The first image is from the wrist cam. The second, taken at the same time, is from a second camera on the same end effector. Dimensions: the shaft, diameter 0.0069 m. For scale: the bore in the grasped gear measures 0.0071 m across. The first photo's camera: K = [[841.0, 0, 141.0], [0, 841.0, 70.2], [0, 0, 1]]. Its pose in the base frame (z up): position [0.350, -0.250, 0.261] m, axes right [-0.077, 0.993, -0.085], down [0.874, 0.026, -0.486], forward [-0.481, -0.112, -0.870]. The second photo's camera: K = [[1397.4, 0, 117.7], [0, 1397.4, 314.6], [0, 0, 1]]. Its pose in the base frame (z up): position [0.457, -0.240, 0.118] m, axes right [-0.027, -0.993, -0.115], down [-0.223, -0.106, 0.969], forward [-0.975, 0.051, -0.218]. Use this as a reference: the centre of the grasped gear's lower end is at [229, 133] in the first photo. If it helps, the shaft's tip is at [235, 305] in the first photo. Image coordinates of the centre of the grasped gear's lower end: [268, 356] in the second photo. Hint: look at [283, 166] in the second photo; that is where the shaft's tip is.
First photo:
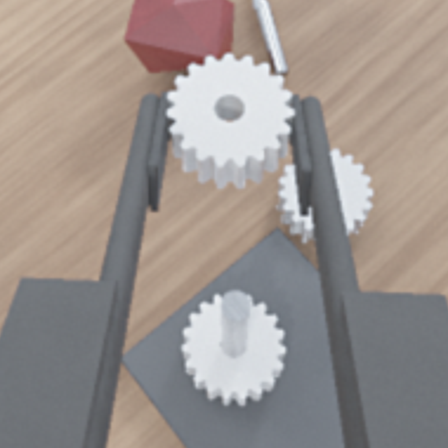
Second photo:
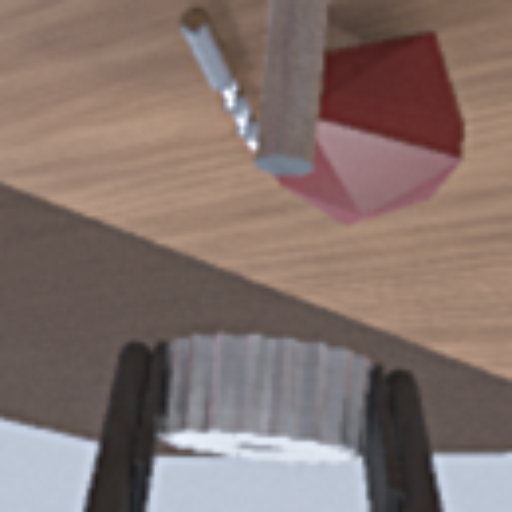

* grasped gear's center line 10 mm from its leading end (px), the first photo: [229, 114]
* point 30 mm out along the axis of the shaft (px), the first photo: [237, 268]
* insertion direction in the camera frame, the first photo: [0.09, 0.49, 0.87]
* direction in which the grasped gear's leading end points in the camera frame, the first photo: [0.09, 0.50, 0.86]
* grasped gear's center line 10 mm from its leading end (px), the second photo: [262, 426]
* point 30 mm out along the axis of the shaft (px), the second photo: [259, 420]
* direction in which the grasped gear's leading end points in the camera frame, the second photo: [0.11, -0.97, 0.20]
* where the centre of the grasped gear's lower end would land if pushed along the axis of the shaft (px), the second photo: [278, 252]
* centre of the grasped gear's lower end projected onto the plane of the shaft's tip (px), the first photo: [229, 158]
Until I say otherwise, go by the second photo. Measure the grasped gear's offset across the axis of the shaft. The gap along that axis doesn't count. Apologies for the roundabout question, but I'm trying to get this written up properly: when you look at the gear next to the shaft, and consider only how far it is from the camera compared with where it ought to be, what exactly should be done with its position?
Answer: Move it closer to the camera
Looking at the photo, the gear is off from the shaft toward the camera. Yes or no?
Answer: No
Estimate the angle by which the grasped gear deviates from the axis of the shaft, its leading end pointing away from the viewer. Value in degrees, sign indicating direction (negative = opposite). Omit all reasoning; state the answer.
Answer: -1
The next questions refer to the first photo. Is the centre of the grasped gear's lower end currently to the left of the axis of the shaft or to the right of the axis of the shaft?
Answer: left
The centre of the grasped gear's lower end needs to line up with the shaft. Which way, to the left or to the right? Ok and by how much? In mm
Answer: 2.6 mm right
